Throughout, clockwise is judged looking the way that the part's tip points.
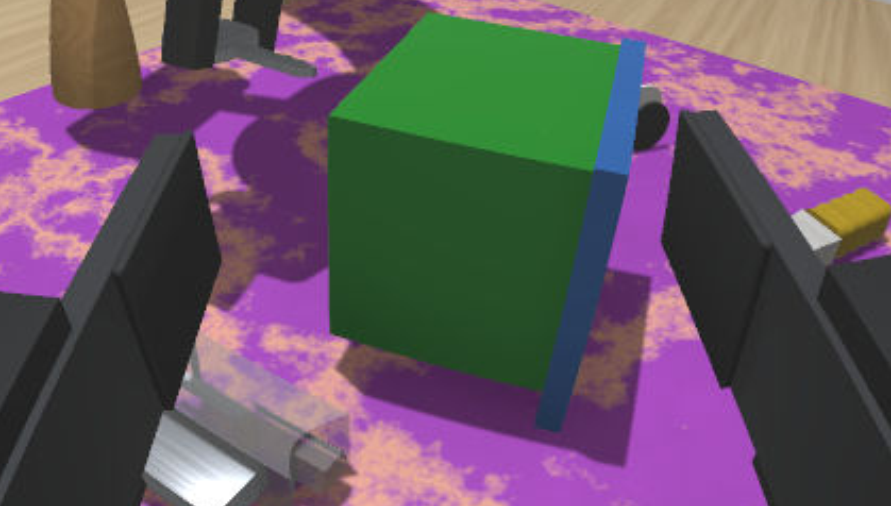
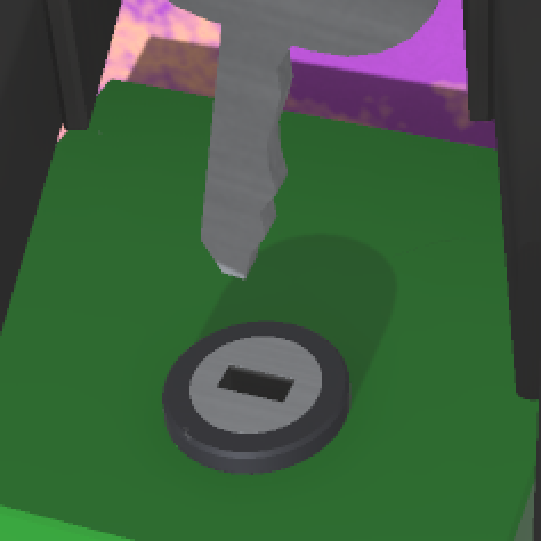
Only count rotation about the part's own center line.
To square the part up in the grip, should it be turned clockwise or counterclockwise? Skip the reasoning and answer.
Counterclockwise
